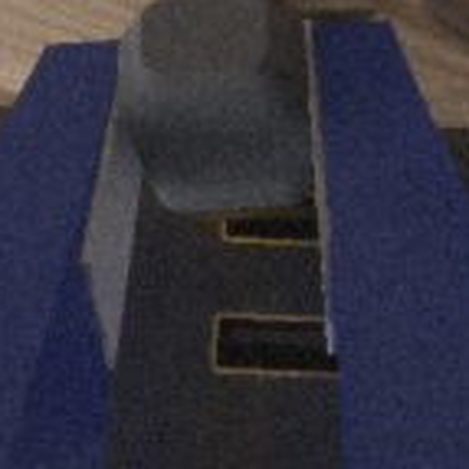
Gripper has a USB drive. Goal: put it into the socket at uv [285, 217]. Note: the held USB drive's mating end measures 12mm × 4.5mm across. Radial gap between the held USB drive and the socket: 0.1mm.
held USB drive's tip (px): (244, 198)
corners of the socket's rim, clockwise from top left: (228, 192), (344, 198), (343, 242), (225, 237)
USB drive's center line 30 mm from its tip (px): (213, 73)
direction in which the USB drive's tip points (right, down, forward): [0.03, 0.50, 0.86]
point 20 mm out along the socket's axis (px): (289, 149)
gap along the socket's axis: 0.5 mm
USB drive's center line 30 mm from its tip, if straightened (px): (236, 80)
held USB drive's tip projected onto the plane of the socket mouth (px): (244, 200)
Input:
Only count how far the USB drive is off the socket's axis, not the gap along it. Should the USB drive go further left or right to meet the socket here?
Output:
right
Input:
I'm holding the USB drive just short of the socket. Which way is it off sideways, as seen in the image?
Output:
Left.
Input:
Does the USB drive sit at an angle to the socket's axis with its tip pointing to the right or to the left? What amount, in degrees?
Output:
right, 3 degrees
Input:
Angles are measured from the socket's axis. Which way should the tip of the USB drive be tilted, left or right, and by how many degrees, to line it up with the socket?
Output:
Left, 3 degrees
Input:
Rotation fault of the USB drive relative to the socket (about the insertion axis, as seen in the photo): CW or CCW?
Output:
CCW
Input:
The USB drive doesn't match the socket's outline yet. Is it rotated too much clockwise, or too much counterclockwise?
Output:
It's rotated too much counterclockwise.
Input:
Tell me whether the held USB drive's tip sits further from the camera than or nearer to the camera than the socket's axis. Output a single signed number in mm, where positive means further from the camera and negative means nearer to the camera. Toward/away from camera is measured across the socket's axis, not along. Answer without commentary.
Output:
1.9
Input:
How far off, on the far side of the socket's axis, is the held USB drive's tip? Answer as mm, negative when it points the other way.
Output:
1.9
